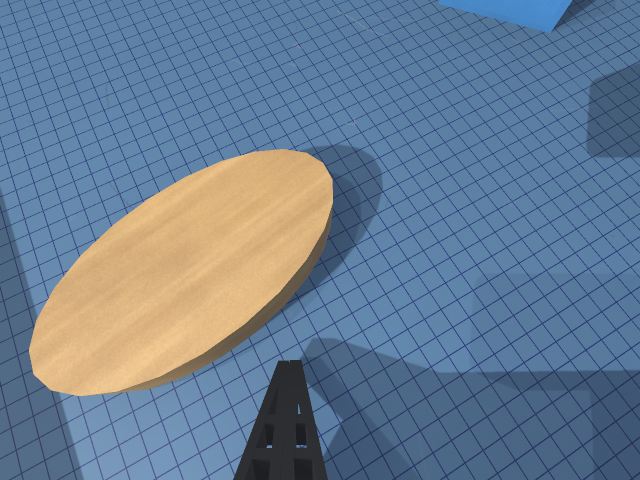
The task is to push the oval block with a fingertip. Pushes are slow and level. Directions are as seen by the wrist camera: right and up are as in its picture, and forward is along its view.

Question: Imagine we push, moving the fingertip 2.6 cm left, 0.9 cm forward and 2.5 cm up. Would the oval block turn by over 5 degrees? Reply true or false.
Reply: false

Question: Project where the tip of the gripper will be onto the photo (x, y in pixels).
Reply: [226, 296]

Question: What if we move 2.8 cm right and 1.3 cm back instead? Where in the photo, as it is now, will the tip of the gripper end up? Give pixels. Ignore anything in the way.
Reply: [371, 383]

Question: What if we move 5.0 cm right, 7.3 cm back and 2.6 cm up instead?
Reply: [553, 366]
